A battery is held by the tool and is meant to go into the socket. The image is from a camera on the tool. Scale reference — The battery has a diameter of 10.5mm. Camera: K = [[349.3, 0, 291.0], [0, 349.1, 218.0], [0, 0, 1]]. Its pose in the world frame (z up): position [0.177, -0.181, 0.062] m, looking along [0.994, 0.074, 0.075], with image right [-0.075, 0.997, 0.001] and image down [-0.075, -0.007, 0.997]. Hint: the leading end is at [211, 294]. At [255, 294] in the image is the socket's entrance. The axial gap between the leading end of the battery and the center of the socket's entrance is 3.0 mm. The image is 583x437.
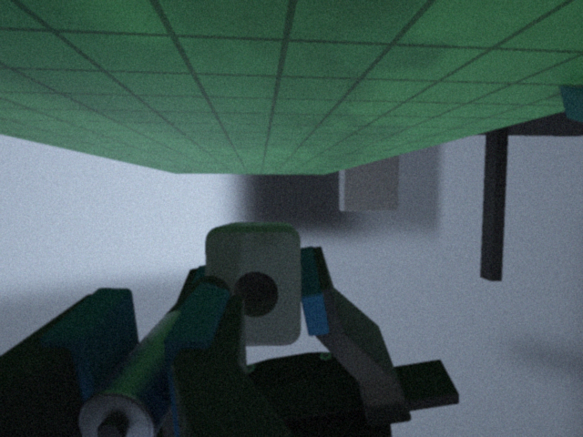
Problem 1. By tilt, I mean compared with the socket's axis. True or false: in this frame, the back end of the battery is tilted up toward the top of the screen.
False

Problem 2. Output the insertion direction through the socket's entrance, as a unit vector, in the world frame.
[1.00, 0.04, 0.05]

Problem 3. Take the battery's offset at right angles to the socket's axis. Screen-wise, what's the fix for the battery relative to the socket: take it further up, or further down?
Take it further down on the screen.

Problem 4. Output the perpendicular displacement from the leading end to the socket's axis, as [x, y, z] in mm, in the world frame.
[-0.5, 10.9, 0.8]

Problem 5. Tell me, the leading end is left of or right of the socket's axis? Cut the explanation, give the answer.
Left

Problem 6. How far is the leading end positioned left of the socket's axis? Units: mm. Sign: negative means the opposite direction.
11

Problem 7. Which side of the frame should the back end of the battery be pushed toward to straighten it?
Right

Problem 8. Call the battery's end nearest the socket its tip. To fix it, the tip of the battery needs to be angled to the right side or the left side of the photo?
It needs to be angled to the left side.

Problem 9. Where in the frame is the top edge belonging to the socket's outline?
[255, 271]

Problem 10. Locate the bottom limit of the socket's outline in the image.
[255, 317]

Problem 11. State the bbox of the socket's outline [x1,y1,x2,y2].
[232, 271, 278, 317]

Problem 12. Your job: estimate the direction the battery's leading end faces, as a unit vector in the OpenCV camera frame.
[0.07, -0.19, 0.98]

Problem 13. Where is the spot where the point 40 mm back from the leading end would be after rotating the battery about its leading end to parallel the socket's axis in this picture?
[157, 362]

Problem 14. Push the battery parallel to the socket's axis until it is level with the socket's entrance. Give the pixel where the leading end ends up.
[213, 291]
